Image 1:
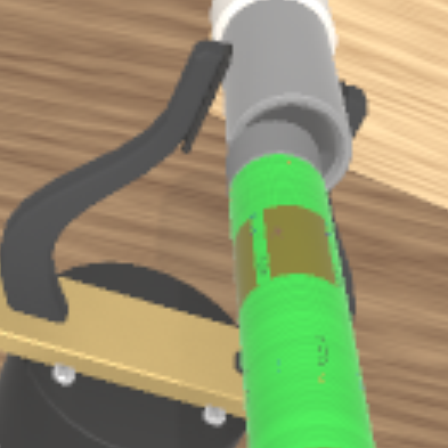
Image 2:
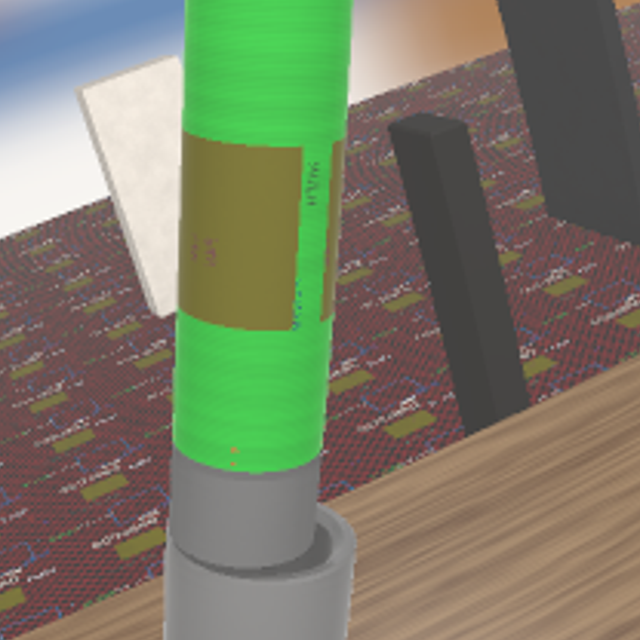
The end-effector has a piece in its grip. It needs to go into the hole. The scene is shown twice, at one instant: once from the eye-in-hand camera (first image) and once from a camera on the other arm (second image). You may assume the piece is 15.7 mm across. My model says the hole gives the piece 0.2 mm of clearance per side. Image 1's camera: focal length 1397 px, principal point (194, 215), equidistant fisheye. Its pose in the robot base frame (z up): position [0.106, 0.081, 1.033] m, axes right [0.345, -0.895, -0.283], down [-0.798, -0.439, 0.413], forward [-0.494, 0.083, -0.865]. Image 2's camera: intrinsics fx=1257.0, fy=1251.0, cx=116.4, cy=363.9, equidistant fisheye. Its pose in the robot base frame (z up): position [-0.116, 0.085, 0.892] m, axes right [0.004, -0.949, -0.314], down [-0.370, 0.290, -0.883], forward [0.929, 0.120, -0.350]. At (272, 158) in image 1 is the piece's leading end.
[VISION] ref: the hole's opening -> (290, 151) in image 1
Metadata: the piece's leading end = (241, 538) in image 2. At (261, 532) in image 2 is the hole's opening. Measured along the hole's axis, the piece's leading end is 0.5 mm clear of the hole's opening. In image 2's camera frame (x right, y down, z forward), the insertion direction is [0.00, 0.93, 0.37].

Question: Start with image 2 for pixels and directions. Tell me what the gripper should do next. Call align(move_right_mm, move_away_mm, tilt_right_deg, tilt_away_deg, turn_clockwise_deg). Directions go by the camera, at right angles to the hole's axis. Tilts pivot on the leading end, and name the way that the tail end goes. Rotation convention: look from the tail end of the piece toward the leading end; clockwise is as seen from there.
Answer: align(2.2, 2.4, -1, 0, 0)
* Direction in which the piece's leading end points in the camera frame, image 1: [-0.02, -0.54, 0.84]
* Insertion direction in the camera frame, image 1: [-0.01, -0.53, 0.85]
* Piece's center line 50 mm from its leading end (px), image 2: (266, 75)
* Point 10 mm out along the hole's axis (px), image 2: (266, 451)
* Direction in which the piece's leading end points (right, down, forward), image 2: [-0.01, 0.93, 0.37]
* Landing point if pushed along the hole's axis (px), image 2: (240, 542)
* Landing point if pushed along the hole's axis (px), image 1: (272, 157)
